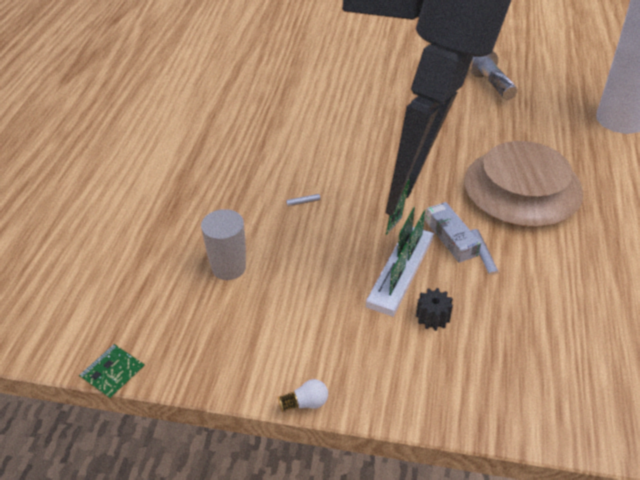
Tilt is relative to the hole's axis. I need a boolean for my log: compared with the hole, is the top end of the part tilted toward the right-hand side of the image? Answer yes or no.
yes
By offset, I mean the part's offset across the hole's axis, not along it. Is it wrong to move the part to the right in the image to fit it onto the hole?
Yes
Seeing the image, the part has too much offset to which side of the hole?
The right
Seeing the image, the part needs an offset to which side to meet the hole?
The left
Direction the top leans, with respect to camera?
Away from the camera.
